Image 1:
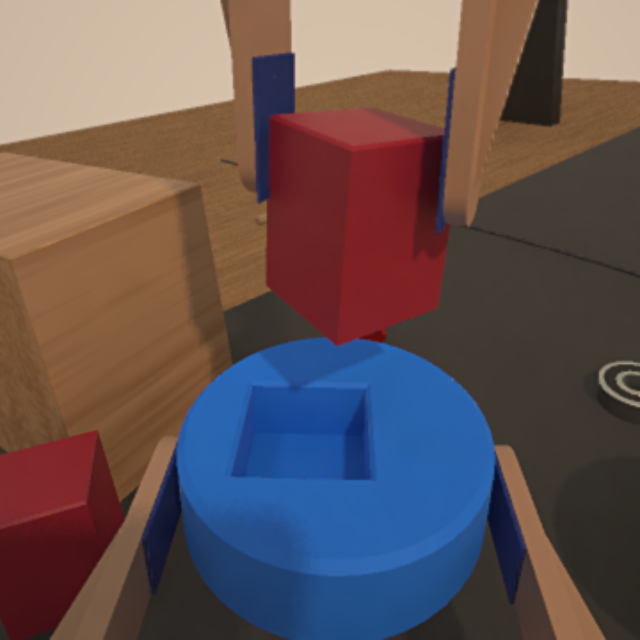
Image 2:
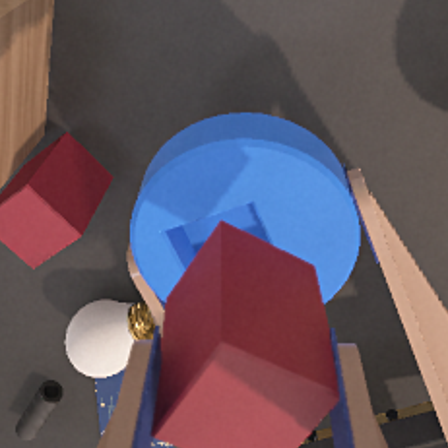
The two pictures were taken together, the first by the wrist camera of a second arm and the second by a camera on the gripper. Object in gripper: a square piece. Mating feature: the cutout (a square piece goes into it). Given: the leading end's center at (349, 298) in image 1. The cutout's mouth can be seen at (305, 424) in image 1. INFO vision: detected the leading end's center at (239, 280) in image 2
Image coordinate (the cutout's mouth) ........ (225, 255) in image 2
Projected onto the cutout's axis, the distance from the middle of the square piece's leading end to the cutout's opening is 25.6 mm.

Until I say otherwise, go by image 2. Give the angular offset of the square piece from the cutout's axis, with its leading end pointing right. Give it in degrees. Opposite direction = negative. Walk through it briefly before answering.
Leading end at (239, 280)
30 mm back along its center line: (244, 380)
If it were straight, that would be at (237, 381)
The difference has a component of 7.3 px right
At about 4.99 px/mm, that's 7.3 / 4.99 = 1.5 mm
Its tail end leans asin(1.5 / 30) = 3° that way, so its leading end points left
Final answer: -3
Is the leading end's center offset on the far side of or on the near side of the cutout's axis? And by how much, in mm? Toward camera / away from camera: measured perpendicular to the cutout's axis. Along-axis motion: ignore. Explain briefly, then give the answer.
Image 2: leading end at (239, 280), cutout at (225, 255)
Image 1: leading end at (349, 298), cutout at (305, 424)
Let g be the gap along the axis, d the offset away from image 2's camera, and s the offset to the right in image 2
s ≈ 4.2 mm
In image 2 it looks 5.7 mm out along the axis: 0.62 g + 0.79 d - 0.01 s = 5.7
In image 1 it looks 25.2 mm out along the axis: 0.75 g - 0.59 d - 0.31 s = 25.2
Solving: g = 25.4 mm, d = -12.7 mm
Final answer: near side, 12.7 mm
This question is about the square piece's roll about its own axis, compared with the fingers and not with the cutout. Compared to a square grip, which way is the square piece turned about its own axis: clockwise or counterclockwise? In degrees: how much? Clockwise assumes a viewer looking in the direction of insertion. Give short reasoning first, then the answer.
Across its leading end, its midline runs from (195, 259) to (282, 300)
Square in the fingers, that would run from (188, 281) to (291, 279)
So it's rolled about 31° clockwise
Final answer: clockwise, 31°
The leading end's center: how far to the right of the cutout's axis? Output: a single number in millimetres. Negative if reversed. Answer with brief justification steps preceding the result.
Leading end at (239, 280), cutout at (225, 255)
Gap along the axis ≈ 25.6 mm
Pushed straight in, it lands at (241, 219)
Its miss has a component of 14.5 px right
Scale that way ≈ 3.44 px/mm
Offset = 14.5 / 3.44 = 4.2 mm
Final answer: 4.2
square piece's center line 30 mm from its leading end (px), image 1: (360, 166)
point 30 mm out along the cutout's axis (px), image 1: (305, 303)
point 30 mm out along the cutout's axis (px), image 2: (220, 332)
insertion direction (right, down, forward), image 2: [0.01, -0.38, 0.93]
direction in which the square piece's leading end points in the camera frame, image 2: [-0.04, -0.38, 0.93]
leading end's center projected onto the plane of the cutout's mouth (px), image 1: (346, 395)
